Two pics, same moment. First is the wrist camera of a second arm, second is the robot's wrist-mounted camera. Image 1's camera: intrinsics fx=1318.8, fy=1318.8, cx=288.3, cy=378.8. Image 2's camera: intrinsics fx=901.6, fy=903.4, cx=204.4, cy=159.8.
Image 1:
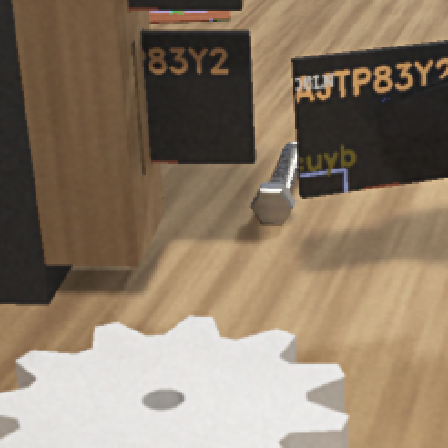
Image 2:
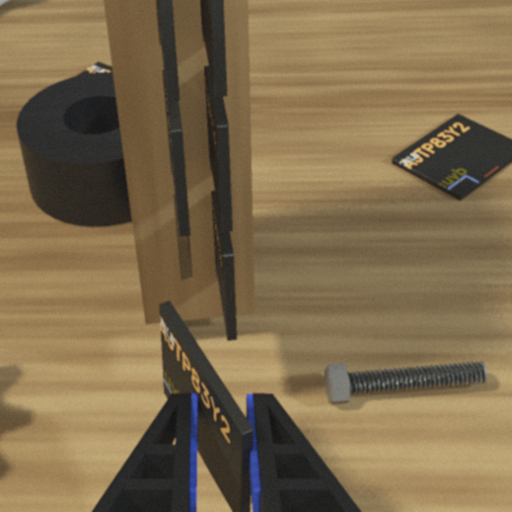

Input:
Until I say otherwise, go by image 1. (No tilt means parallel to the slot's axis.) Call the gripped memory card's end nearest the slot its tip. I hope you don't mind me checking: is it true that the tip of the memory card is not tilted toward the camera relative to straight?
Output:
No
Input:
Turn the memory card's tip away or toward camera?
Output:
away
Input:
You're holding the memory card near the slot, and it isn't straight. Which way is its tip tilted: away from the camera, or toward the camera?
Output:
toward
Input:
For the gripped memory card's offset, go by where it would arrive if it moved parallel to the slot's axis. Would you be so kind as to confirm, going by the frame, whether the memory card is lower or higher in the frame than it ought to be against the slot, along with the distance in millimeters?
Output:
Lower, 3 mm
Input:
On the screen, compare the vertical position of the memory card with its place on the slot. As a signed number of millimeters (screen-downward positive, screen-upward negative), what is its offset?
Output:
+3 mm
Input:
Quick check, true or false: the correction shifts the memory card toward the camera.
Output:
False
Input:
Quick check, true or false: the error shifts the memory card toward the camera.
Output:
True
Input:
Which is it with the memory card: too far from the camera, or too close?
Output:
Too close to the camera, 5 mm.
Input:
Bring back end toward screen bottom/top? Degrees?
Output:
Toward screen bottom, 7°
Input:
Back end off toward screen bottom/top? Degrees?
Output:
Toward screen top, 7°
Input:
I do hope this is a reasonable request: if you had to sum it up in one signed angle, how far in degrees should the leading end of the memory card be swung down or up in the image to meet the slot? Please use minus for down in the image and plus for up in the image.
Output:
+7°
